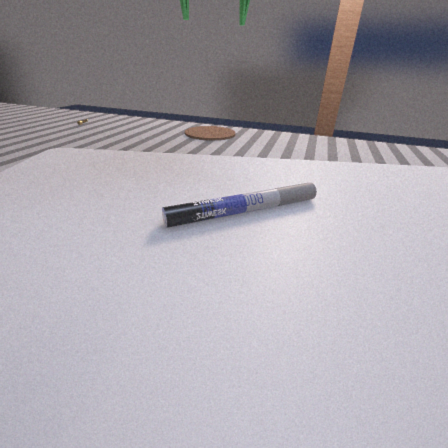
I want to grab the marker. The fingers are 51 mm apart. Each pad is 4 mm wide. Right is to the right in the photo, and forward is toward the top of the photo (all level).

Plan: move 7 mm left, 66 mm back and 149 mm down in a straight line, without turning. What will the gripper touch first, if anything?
The table
